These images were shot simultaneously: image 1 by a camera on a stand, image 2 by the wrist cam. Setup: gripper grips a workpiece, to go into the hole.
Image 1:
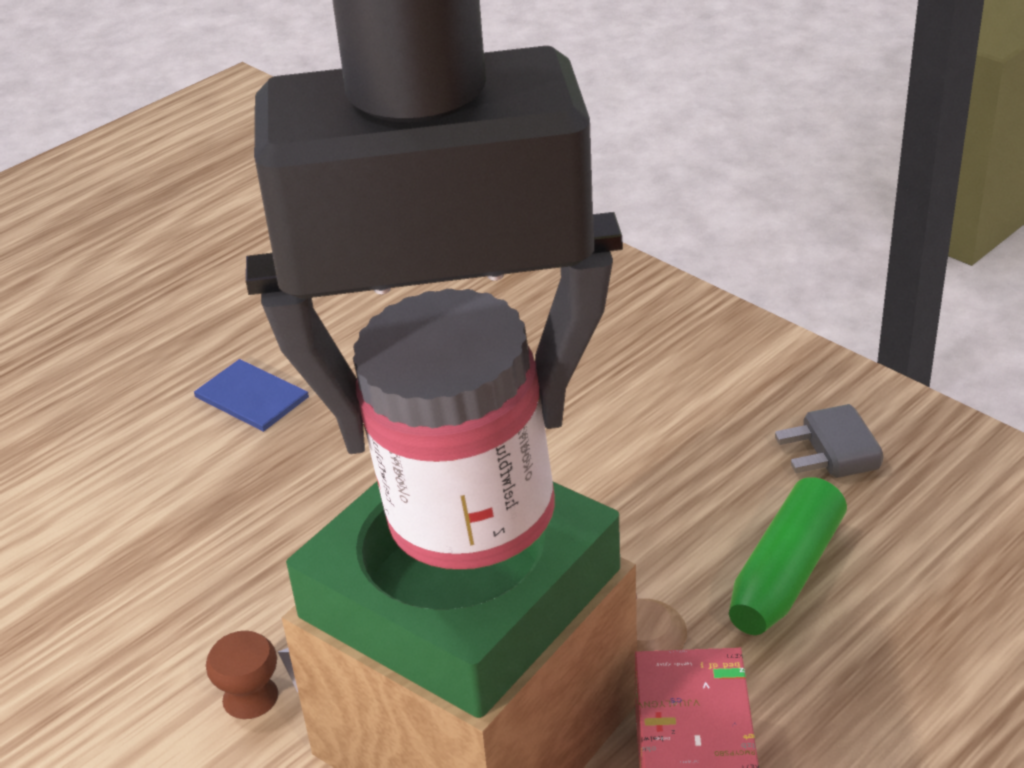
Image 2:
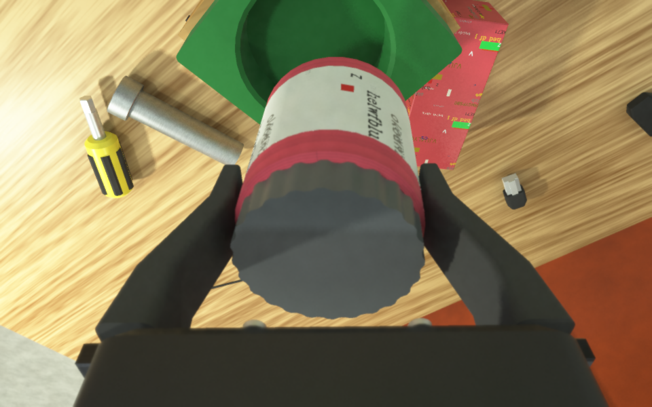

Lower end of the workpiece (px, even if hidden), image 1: (471, 510)
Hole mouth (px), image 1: (450, 539)
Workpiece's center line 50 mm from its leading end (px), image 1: (451, 405)
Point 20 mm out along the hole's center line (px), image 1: (445, 500)
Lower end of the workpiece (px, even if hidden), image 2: (336, 123)
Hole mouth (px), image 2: (315, 56)
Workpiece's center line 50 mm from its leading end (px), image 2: (331, 201)
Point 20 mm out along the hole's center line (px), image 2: (315, 76)
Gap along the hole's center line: 29.0 mm
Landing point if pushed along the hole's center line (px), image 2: (334, 91)
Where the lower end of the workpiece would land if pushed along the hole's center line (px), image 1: (477, 568)

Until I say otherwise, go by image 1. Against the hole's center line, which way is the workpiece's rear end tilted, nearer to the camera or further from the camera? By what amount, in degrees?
Nearer, 1°

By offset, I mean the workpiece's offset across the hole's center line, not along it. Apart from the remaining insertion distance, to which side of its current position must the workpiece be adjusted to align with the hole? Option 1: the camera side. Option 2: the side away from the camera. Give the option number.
2

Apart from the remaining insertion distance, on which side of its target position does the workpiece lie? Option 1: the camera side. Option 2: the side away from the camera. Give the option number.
1
